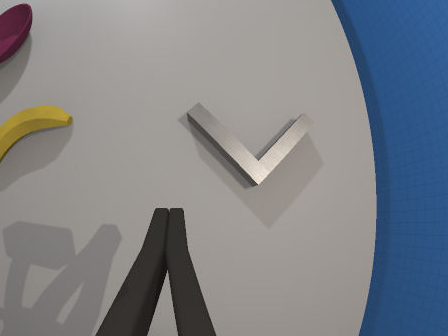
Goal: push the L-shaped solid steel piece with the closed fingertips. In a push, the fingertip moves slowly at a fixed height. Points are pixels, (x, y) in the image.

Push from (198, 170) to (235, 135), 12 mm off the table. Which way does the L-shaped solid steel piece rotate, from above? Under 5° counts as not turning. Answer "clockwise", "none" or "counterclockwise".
clockwise
